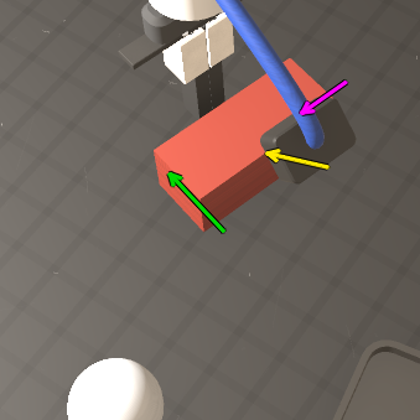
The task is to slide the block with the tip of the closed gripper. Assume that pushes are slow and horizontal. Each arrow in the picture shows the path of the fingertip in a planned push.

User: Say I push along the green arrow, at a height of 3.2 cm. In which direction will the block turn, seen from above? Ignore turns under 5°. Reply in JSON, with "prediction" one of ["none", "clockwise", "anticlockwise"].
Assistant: {"prediction": "clockwise"}
